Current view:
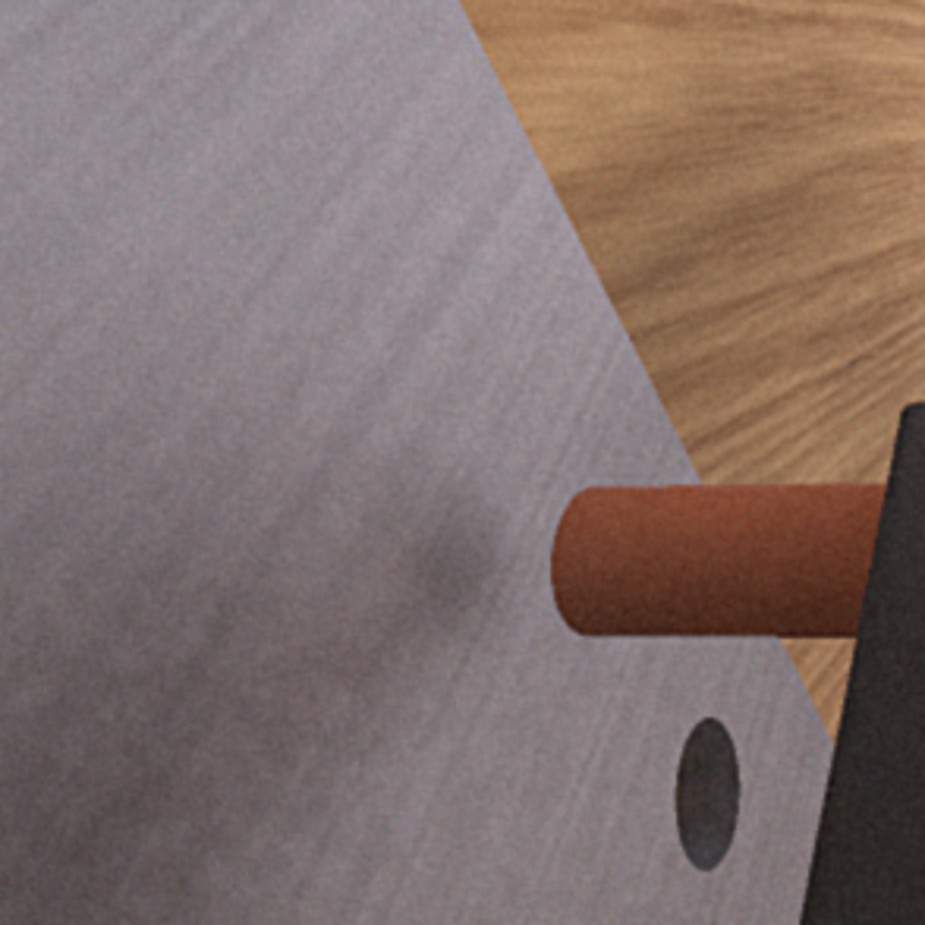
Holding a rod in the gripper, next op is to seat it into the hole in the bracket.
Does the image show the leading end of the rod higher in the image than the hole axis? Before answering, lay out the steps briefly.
Tip at [593, 560], hole at [709, 793]
Gap along the axis ≈ 3.6 mm
Pushed straight in, it lands at [510, 568]
Its miss has a component of 237.3 px up in the image
Scale that way ≈ 21.95 px/mm
Offset = 237.3 / 21.95 = 10.8 mm
Answer: Yes
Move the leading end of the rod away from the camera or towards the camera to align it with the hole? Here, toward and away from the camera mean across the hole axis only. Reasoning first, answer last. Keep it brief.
Tip at [593, 560], hole at [709, 793]
Gap along the axis ≈ 3.6 mm
Pushed straight in, it lands at [510, 568]
Its miss has a component of 196.6 px towards the camera
Scale that way ≈ 10.62 px/mm
Offset = 196.6 / 10.62 = 18.5 mm
Answer: Away
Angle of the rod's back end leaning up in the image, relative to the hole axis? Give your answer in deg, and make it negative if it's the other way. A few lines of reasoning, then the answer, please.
Tip at [593, 560]
10 mm back along its center line: [823, 560]
If it were straight, that would be at [828, 541]
The difference has a component of 19.5 px down in the image
At about 25.0 px/mm, that's 19.5 / 25.0 = 0.8 mm
Its back end leans asin(0.8 / 10) = 5° that way, so its tip points up in the image
Answer: -5
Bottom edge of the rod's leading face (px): [588, 636]
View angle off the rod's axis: 59 degrees
